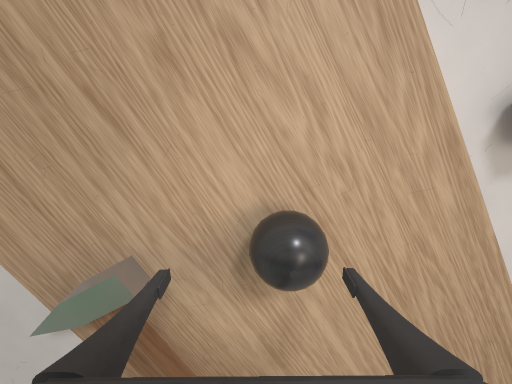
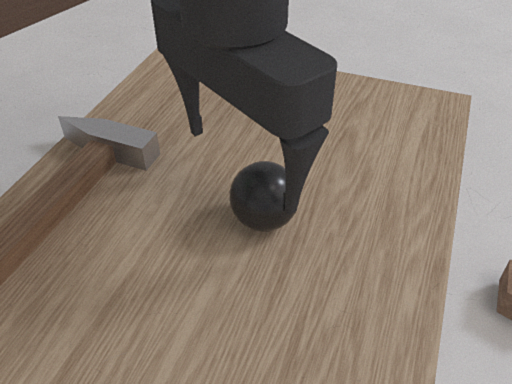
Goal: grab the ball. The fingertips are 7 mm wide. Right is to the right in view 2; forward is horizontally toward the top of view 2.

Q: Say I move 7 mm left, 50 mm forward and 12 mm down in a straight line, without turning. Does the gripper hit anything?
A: Yes
